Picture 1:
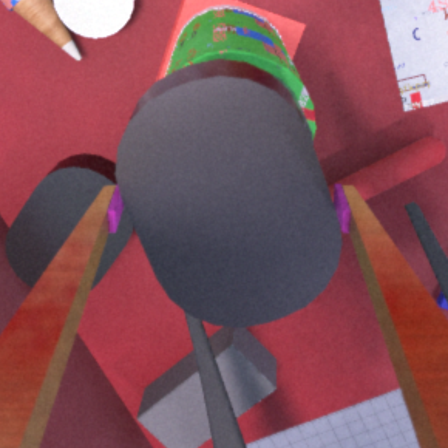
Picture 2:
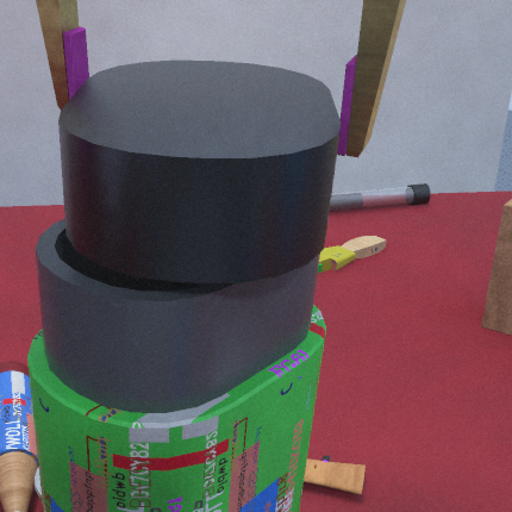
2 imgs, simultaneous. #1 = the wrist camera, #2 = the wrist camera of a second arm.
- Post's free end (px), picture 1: (224, 185)
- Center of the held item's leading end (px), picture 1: (229, 178)
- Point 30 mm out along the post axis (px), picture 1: (226, 234)
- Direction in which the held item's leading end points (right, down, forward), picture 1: [-0.02, -0.29, 0.96]
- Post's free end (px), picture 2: (185, 230)
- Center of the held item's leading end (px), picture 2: (200, 205)
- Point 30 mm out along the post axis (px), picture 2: (190, 66)
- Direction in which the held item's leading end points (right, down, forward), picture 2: [-0.03, 0.85, 0.52]
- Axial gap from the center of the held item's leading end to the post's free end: 0.0040 m
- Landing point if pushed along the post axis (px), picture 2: (199, 225)
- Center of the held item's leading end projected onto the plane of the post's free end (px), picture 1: (229, 173)
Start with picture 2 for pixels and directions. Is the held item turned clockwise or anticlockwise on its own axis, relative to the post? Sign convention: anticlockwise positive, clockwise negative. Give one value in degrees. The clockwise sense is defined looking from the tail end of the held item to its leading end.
+39
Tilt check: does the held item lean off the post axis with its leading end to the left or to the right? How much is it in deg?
0°
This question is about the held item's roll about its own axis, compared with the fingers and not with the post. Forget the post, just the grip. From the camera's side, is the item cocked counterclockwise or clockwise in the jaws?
counterclockwise
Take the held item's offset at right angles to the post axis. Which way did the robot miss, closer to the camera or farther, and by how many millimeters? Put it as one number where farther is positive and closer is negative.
+2.7 mm
